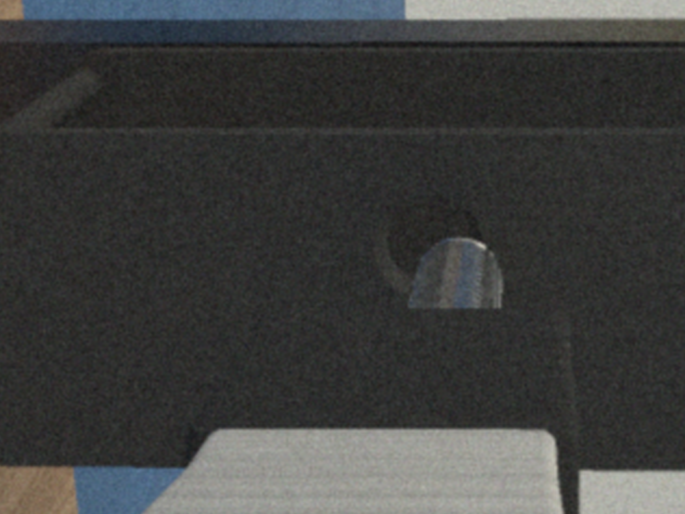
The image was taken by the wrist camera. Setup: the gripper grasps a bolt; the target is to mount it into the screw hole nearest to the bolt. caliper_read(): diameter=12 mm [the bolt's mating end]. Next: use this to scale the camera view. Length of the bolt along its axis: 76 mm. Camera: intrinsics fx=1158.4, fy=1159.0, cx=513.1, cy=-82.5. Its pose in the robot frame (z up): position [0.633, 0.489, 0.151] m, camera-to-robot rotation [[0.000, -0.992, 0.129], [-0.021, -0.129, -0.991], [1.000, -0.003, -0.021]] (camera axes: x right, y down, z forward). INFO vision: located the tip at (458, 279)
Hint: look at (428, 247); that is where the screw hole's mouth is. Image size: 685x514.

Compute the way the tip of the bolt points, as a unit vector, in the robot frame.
[0.14, -0.99, -0.01]

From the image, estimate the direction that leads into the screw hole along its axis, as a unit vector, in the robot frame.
[0.27, -0.96, 0.00]

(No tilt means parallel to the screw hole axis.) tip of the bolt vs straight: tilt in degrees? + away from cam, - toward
+7°

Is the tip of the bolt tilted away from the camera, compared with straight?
Yes

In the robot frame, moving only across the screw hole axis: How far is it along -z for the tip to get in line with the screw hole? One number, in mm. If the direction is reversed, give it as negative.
5

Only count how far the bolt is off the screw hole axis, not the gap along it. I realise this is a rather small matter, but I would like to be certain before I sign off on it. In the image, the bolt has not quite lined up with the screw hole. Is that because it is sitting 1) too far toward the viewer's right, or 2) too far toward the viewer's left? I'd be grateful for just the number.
1

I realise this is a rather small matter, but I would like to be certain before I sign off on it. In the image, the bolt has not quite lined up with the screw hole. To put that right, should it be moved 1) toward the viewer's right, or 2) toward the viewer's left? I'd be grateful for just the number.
2
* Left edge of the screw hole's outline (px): (384, 239)
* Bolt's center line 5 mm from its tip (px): (456, 291)
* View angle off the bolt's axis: 18°
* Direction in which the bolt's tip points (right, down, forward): [0.01, -0.01, 1.00]
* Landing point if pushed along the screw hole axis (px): (462, 251)
